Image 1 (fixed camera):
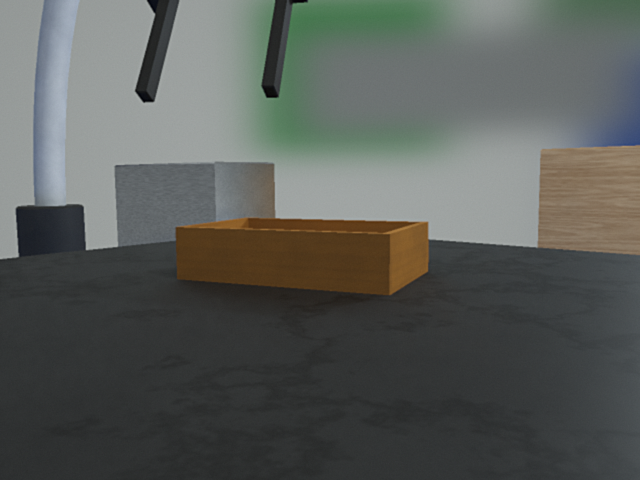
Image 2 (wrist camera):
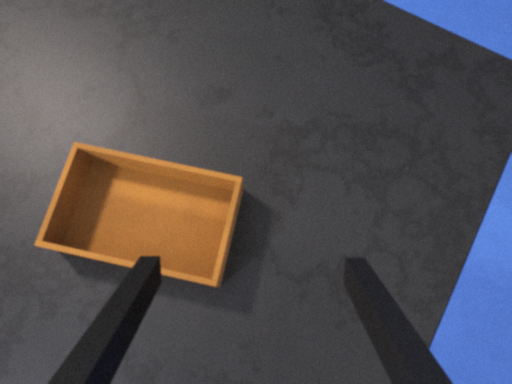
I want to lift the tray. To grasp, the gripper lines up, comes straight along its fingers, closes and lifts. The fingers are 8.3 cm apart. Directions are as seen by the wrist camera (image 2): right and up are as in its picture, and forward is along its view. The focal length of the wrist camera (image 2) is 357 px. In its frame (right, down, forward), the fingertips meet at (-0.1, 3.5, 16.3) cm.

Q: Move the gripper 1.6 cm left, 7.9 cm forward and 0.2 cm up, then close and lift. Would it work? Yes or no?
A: No

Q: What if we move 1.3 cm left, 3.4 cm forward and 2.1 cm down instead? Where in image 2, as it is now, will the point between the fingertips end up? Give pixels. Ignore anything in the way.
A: (230, 293)

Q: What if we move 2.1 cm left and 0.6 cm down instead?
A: (207, 282)

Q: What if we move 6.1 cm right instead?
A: (387, 269)

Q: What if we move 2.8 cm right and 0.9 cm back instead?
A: (316, 273)
